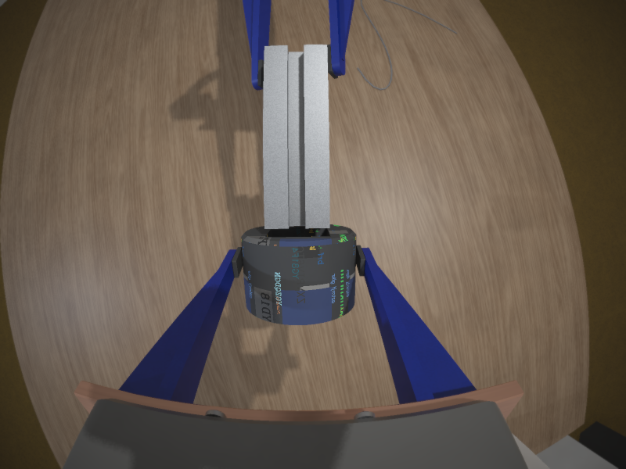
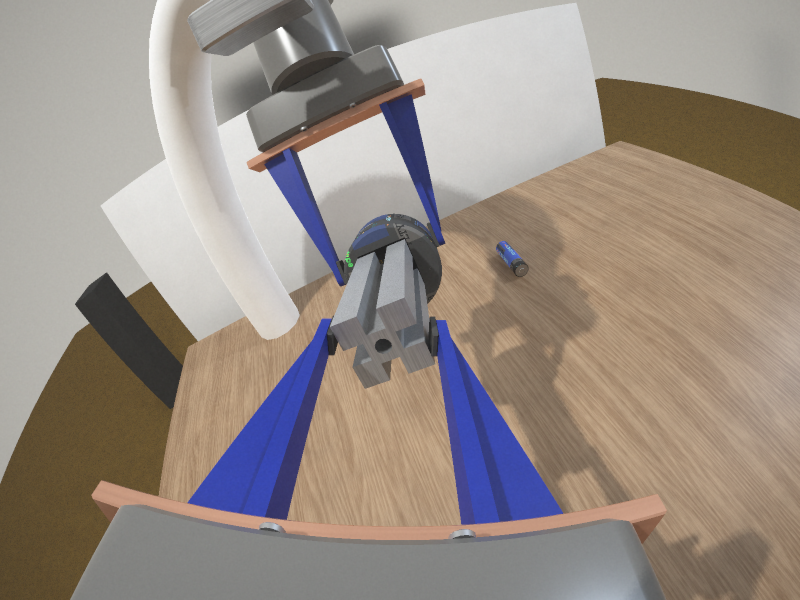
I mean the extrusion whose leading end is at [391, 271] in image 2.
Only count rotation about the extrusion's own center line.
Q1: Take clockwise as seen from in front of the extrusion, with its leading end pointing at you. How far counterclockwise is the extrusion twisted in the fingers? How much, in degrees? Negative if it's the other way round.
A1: -24
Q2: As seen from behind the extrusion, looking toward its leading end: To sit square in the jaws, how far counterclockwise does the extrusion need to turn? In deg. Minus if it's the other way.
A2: -24
